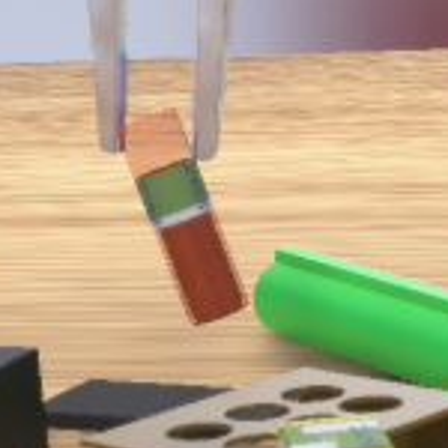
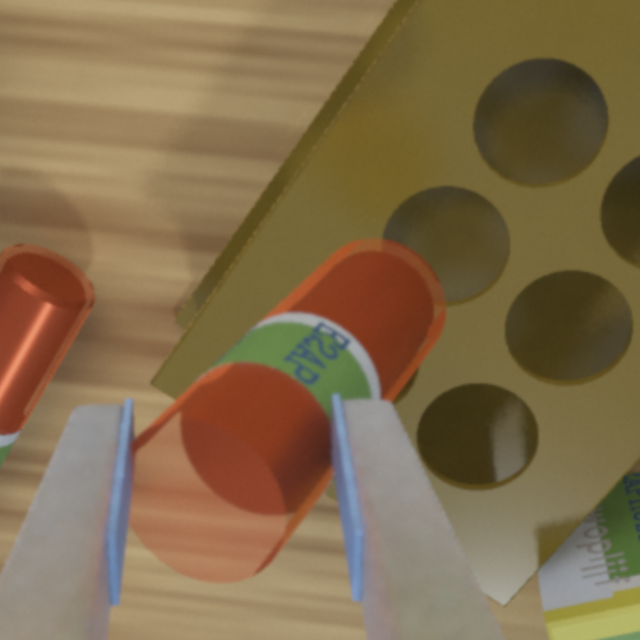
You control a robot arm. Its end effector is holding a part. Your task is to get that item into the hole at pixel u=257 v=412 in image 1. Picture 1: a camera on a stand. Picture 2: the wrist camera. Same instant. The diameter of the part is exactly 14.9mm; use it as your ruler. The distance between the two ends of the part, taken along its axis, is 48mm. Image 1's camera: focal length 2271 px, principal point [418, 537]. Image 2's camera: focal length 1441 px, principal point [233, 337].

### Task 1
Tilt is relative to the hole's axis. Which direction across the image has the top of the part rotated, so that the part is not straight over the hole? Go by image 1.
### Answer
Left
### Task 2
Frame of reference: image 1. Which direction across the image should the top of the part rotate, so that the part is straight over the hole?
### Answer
Right
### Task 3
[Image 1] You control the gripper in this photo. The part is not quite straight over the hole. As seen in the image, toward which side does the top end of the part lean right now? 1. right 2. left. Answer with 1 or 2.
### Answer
2
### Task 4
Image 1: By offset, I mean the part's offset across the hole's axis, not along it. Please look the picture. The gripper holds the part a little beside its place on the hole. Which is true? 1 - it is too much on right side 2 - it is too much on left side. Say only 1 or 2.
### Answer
2
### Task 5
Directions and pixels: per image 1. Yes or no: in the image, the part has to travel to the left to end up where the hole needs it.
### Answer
No
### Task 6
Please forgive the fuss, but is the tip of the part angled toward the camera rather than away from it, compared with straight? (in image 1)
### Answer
Yes
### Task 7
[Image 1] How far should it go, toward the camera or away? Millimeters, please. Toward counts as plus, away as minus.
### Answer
+4 mm
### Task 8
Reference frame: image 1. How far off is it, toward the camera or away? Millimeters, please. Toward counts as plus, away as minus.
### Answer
-4 mm
